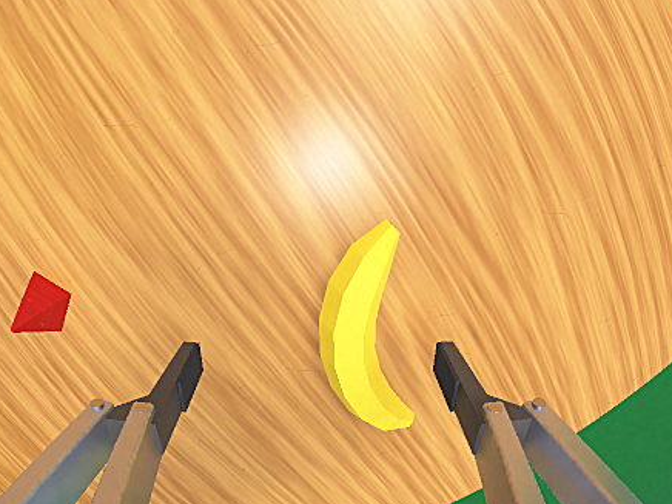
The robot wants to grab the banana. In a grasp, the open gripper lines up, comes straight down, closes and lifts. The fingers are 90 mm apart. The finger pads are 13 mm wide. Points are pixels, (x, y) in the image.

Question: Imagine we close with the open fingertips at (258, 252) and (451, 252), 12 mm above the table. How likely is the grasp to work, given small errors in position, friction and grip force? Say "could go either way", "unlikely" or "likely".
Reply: could go either way
